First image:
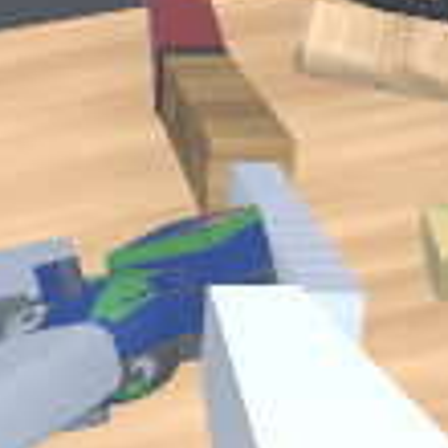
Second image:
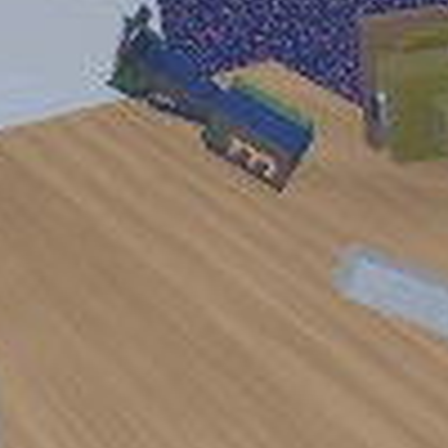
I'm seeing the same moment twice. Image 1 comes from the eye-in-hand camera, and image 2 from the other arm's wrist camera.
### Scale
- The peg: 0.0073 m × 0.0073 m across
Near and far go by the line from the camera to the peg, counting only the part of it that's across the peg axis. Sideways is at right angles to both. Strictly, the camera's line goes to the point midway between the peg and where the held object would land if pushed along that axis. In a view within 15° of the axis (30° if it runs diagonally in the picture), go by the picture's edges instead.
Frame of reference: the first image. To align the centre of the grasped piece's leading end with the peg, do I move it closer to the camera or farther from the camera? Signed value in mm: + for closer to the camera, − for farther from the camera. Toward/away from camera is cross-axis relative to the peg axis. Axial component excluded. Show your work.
The first image: leading end at [223, 265], peg at [332, 322]
The second image: leading end at [296, 158], peg at [347, 268]
Let g be the gap along the axis, d the offset away from the first image's camera, and s the offset to the right in the first image
s ≈ -8.1 mm
In the first image it looks -11.5 mm out along the axis: 0.39 g + 0.92 d + 0.05 s = -11.5
In the second image it looks 14.8 mm out along the axis: 0.91 g - 0.09 d - 0.4 s = 14.8
Solving: g = 11.0 mm, d = -16.7 mm
Answer: -16.7
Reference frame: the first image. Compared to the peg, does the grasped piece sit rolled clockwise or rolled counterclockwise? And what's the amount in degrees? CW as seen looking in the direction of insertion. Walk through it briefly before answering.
Across its leading end, its midline runs from [209, 213] to [237, 316]
Matched to the peg, that would run from [226, 212] to [220, 316]
So it's rolled about 19° counterclockwise
Answer: counterclockwise, 19 degrees
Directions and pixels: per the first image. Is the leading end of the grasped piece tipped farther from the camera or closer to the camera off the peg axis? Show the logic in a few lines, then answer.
Leading end at [223, 265]
30 mm back along its center line: [104, 337]
If it were straight, that would be at [265, 362]
The difference has a component of 79.6 px closer to the camera
At about 9.97 px/mm, that's 79.6 / 9.97 = 8.0 mm
Its back end leans asin(8.0 / 30) = 15° that way, so its leading end points farther from the camera
Answer: farther
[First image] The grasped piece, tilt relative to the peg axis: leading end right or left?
right
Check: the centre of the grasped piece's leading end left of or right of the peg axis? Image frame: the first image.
left
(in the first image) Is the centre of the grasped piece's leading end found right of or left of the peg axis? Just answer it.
left
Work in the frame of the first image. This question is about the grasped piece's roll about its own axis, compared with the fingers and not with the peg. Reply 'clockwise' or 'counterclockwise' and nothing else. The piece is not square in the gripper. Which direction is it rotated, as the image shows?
counterclockwise
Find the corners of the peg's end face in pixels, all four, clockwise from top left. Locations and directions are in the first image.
[303, 293], [365, 293], [360, 350], [299, 350]
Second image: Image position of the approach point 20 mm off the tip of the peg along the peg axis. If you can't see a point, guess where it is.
[242, 227]
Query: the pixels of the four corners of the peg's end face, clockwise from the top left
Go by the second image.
[351, 241], [363, 258], [343, 295], [331, 278]
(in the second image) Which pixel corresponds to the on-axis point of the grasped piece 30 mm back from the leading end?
[146, 67]
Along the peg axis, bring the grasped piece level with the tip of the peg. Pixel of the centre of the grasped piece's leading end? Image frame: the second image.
[351, 181]
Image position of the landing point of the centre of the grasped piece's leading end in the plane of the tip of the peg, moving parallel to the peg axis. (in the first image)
[211, 237]
